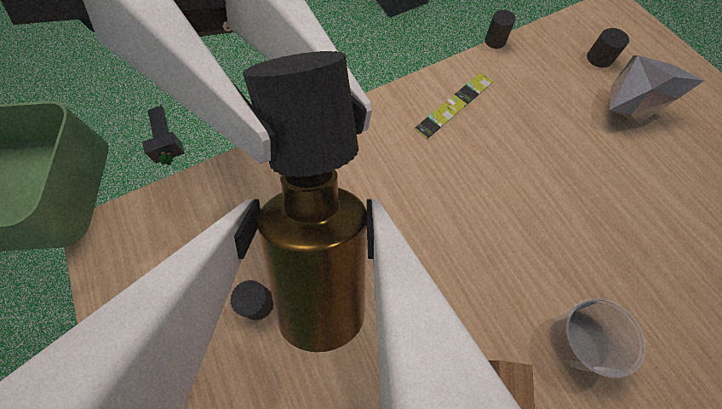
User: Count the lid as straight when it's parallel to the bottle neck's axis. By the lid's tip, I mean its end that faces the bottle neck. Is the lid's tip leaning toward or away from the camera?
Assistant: It's leaning toward the camera.
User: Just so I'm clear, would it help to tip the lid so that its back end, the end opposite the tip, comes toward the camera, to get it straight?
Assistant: Yes
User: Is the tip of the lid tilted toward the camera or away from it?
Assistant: toward
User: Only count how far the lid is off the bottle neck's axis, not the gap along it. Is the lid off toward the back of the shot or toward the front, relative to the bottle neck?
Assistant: Toward the front
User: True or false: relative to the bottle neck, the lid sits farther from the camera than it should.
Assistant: False
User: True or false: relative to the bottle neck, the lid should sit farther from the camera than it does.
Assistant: True
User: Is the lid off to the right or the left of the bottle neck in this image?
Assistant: The right
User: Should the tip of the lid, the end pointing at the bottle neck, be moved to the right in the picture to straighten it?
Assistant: No
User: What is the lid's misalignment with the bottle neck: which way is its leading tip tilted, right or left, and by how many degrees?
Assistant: Right, 7.1 degrees
